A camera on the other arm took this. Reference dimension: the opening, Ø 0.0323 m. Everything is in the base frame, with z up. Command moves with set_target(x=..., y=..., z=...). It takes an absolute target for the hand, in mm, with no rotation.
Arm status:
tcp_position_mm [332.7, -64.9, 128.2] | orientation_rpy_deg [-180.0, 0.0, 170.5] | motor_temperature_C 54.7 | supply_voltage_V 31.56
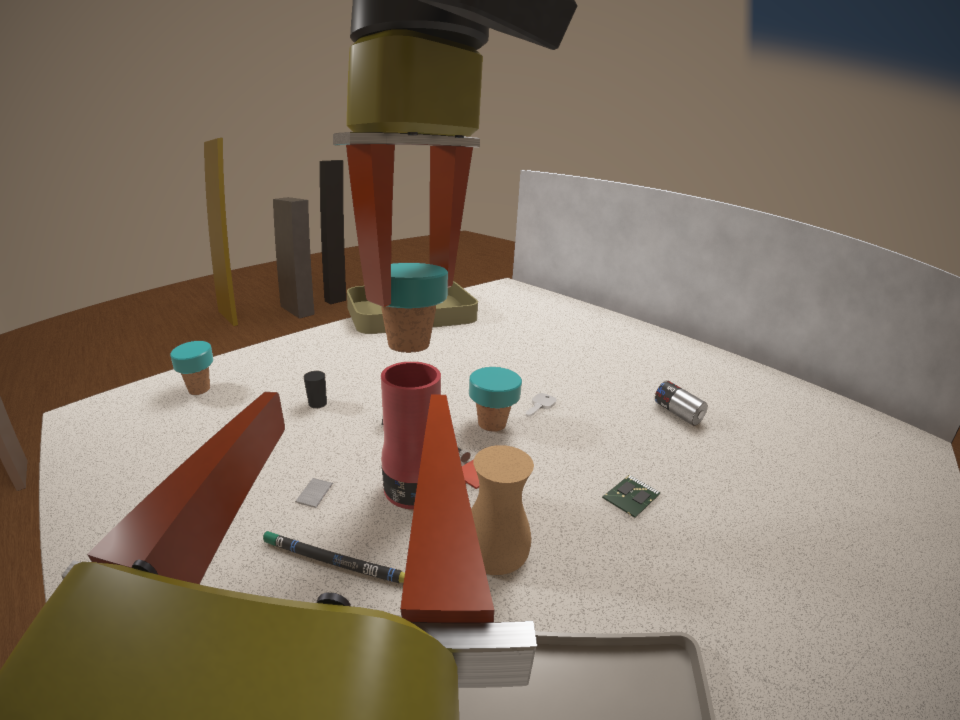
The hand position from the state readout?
[332.7, -64.9, 128.2]

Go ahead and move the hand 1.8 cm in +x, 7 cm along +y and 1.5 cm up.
set_target(x=350.7, y=5.1, z=143.2)
